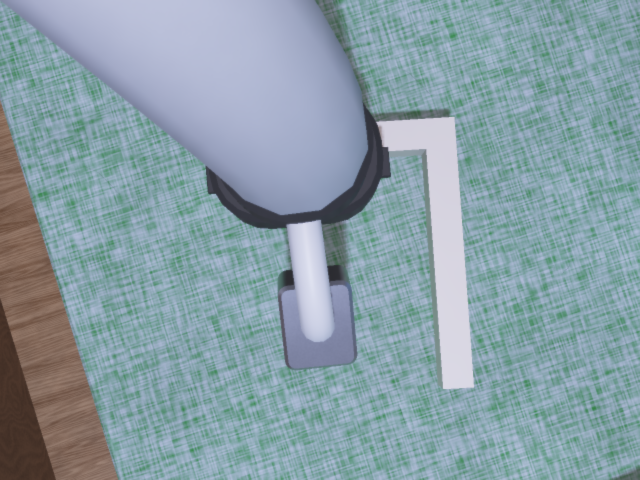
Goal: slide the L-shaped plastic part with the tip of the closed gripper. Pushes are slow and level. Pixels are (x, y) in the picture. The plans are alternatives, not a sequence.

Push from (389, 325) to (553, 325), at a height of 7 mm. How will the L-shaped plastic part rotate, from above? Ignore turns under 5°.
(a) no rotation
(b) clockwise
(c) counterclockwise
c

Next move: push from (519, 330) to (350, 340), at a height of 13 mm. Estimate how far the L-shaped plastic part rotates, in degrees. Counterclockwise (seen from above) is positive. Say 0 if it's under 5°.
-40

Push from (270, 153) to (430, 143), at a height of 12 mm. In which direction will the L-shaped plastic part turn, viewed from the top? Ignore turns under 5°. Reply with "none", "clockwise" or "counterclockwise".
clockwise

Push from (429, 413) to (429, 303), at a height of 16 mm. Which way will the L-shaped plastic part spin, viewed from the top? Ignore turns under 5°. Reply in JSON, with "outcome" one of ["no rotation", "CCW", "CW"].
{"outcome": "no rotation"}

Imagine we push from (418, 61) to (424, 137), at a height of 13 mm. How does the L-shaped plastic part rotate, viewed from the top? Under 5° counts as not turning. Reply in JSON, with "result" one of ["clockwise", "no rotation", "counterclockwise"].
{"result": "no rotation"}

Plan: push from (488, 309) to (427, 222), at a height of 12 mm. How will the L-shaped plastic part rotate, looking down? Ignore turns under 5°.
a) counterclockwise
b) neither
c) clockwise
c

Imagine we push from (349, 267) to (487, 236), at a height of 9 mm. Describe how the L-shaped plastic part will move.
It slides, and turns counterclockwise by about 25° (seen from above).

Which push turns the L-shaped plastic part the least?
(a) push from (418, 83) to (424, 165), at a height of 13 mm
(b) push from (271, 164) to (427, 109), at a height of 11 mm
(a)

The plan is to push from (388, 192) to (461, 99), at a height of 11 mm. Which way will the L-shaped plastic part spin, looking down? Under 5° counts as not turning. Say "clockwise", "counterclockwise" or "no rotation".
clockwise

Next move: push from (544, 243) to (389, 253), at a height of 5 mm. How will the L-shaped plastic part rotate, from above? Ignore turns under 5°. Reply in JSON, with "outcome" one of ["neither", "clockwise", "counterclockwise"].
{"outcome": "clockwise"}
